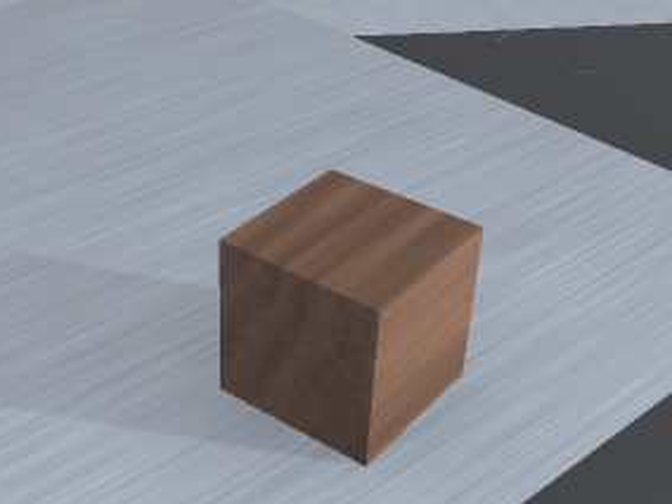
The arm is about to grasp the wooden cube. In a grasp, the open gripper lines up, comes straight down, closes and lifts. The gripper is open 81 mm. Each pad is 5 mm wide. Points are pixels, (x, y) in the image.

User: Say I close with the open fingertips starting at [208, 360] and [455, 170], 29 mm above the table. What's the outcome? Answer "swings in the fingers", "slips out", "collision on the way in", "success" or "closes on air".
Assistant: success
